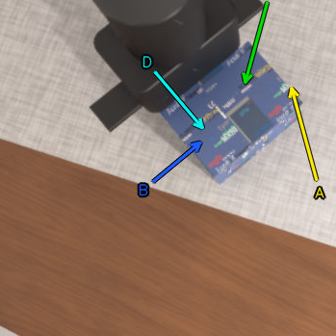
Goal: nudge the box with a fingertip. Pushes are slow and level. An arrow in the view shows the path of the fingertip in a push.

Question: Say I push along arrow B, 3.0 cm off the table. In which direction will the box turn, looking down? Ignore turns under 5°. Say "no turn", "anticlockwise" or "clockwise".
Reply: no turn
